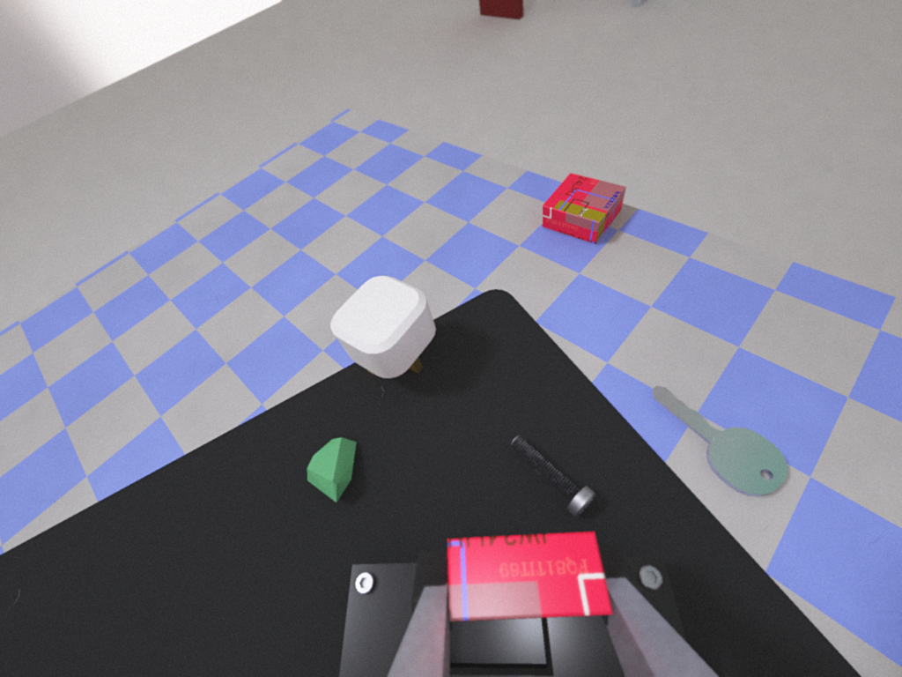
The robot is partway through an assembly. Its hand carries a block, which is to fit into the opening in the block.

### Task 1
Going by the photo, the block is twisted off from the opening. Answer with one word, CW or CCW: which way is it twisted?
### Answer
CCW
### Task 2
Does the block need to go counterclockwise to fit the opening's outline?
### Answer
No
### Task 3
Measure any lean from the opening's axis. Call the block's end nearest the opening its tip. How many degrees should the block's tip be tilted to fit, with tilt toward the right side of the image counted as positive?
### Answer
6.0°
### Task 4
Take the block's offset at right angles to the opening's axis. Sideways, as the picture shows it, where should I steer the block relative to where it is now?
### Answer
Further left
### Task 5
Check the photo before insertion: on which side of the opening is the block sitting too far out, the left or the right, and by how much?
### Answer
The right, 11.5 mm
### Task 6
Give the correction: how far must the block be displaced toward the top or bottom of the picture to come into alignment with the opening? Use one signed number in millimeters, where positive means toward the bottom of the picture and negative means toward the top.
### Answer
+10.4 mm
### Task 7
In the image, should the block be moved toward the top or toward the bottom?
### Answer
Bottom
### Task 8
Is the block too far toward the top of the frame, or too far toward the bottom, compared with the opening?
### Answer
Too far toward the top
